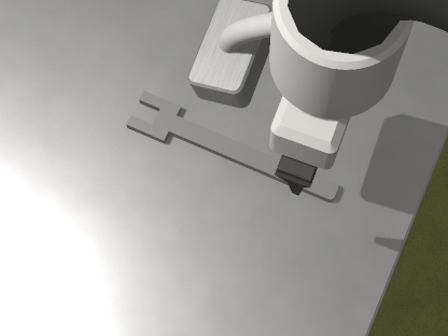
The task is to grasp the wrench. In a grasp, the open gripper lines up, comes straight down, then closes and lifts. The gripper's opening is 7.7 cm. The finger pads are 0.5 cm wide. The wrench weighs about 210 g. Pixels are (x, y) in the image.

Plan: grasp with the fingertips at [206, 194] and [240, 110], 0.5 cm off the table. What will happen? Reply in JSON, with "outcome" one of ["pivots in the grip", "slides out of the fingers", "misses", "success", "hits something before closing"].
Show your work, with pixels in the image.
Way in: clear.
The fingers overlap it by 0.4 cm from their tips.
Width at the pads: 1.5 cm
Once gripped, the pads press on it head-on.
Weight: about 210 g
Center of mass: [224, 147], 0.1 cm horizontally from the middle of where it's gripped
The pads can hold that.
Answer: {"outcome": "success"}
